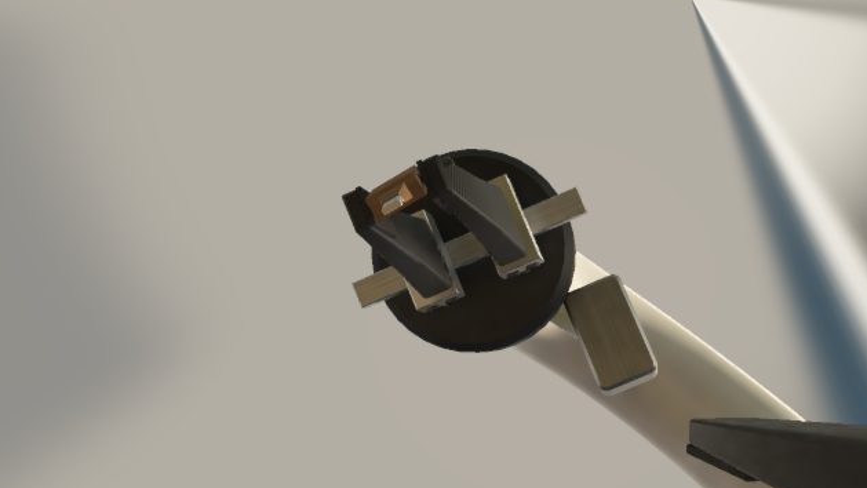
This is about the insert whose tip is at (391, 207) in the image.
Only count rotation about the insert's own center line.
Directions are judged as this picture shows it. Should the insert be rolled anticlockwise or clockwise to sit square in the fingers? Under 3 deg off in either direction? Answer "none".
clockwise

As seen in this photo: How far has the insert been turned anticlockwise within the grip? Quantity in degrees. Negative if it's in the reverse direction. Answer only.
6.8

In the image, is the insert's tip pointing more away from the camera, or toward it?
toward
